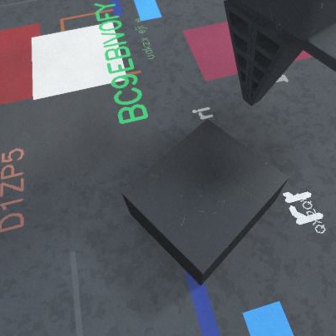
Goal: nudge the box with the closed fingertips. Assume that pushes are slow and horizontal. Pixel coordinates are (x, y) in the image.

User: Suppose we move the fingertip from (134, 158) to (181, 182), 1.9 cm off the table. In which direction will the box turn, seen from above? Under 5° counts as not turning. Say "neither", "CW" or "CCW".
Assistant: neither
